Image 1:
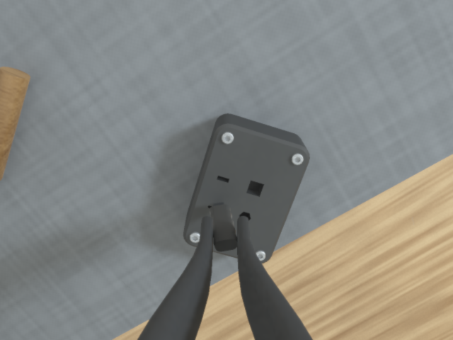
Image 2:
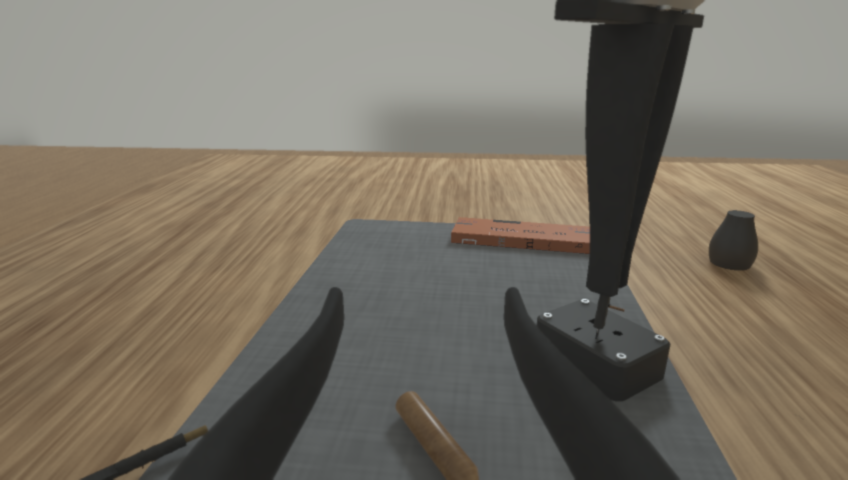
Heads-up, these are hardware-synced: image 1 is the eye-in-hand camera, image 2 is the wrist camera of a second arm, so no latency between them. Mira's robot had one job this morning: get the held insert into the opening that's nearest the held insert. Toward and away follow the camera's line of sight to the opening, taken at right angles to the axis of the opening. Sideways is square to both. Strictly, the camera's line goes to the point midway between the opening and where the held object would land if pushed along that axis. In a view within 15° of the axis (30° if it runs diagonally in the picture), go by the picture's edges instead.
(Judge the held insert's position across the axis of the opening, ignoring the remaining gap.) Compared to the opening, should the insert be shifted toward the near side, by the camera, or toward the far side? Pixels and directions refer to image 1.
Toward the far side, 2.4 mm.
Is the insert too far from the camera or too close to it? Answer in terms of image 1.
Too close to the camera, by 2.4 mm.
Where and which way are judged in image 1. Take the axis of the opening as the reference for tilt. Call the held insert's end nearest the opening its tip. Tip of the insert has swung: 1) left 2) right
1
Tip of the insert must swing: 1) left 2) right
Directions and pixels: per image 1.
2
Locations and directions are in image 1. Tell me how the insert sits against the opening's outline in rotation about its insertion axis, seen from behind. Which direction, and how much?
Counterclockwise, 25 degrees
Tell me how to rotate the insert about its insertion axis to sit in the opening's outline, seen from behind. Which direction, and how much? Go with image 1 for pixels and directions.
Clockwise, 25 degrees
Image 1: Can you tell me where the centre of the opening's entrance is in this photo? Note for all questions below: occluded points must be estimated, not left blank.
(213, 208)
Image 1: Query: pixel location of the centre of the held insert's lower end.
(218, 203)
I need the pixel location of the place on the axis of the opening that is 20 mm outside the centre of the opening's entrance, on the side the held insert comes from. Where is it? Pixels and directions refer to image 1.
(212, 229)
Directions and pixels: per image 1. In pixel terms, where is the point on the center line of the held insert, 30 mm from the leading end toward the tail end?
(225, 238)
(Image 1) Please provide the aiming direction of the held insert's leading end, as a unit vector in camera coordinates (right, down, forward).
[-0.09, -0.37, 0.93]
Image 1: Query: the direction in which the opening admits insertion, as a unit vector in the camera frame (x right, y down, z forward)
[0.00, -0.34, 0.94]
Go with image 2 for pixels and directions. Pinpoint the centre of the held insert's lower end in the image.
(596, 337)
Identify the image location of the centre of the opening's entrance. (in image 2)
(599, 341)
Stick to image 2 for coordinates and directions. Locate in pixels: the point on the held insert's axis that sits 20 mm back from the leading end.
(604, 300)
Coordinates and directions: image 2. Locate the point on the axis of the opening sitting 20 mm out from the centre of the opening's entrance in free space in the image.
(604, 305)
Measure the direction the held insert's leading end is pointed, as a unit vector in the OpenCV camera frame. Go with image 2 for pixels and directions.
[-0.08, 0.95, 0.30]
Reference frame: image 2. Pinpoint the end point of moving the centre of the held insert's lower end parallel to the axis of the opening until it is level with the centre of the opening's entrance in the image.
(596, 338)
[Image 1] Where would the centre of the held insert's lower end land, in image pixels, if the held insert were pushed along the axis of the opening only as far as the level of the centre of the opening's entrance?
(218, 203)
